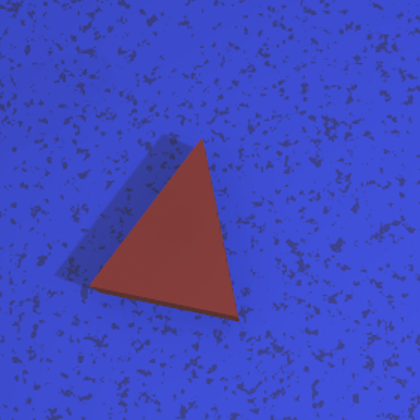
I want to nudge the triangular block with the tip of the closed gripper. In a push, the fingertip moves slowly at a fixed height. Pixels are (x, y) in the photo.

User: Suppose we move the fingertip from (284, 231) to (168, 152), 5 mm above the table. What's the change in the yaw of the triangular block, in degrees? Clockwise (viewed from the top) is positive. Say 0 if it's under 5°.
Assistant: -36
